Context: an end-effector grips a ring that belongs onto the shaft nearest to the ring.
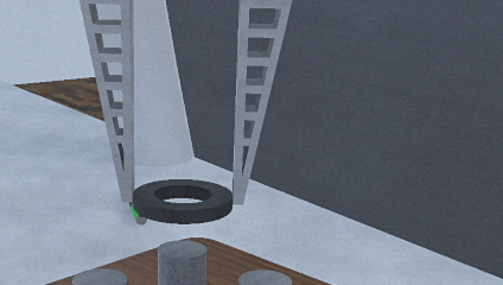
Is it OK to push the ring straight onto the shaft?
Yes. It's lined up and straight, so slide it straight on.
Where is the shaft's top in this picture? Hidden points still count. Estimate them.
(182, 249)
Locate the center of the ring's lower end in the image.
(182, 207)
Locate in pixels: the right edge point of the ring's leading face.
(232, 208)
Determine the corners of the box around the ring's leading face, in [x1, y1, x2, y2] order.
[133, 192, 232, 224]
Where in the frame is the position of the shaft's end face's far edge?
(182, 240)
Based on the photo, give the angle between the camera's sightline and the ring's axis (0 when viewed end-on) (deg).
71
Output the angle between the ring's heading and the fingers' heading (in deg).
0
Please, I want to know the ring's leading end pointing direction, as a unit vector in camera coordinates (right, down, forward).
[-0.03, 0.92, 0.38]
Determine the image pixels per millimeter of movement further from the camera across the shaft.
1.1
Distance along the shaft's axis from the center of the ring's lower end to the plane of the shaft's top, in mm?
14 mm
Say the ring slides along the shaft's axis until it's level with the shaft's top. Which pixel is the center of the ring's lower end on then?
(182, 249)
